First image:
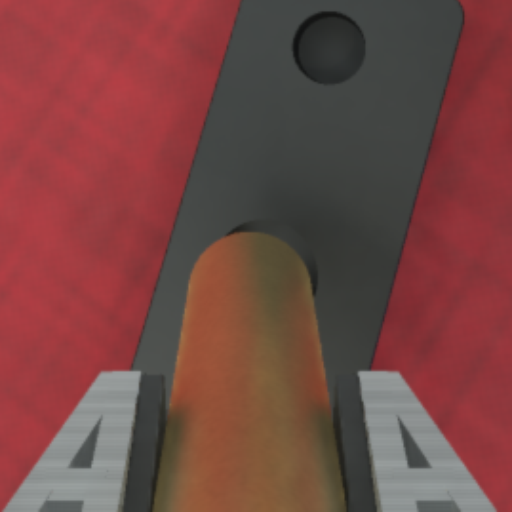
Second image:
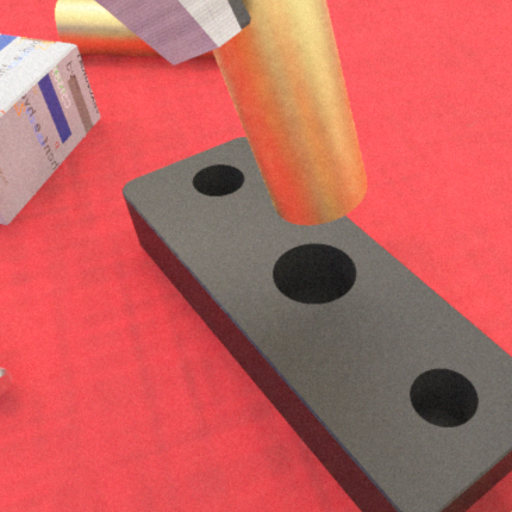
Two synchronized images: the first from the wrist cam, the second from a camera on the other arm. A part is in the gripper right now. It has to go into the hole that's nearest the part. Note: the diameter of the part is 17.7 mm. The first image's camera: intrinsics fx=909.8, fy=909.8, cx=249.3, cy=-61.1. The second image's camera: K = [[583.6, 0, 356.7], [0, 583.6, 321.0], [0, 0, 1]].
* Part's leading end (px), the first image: (249, 292)
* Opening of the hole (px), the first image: (263, 275)
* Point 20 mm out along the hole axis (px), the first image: (248, 303)
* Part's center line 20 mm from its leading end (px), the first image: (249, 362)
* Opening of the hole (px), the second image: (314, 272)
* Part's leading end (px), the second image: (320, 192)
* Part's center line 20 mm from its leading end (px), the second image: (289, 92)
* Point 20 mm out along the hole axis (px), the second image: (312, 199)
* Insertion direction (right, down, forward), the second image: [-0.04, 0.63, 0.78]
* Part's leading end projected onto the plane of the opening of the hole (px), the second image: (321, 278)
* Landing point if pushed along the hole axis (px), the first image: (266, 261)
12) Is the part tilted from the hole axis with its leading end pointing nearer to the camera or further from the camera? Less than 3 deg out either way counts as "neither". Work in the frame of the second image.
neither
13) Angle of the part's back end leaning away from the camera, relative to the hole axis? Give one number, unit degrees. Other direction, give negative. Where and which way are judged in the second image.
1
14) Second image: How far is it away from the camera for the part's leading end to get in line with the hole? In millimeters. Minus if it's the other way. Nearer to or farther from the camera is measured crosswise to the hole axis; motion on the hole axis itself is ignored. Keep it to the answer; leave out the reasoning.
1.7
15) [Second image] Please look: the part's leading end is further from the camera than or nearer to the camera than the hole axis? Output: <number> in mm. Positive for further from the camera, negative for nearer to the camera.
-1.7
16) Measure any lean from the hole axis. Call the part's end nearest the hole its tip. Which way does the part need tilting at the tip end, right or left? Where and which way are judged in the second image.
Left
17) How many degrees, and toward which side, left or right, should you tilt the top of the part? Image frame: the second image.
13 degrees, right
